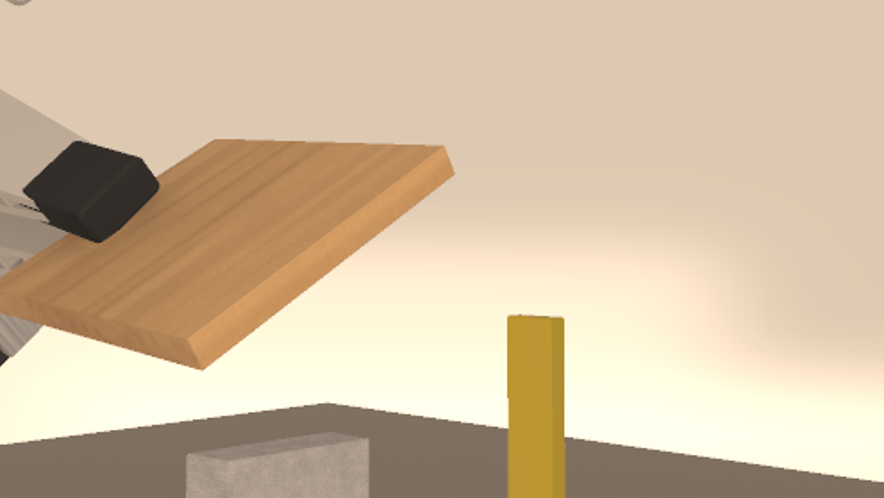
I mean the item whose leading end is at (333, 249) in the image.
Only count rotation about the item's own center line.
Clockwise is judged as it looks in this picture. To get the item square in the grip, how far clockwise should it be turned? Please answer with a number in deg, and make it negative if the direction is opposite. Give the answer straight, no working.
-13
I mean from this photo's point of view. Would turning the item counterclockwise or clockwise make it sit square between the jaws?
Counterclockwise
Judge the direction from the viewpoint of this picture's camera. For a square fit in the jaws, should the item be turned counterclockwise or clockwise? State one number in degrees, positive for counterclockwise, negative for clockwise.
13
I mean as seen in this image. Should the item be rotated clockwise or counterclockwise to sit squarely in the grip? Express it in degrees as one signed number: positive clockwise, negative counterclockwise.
-13
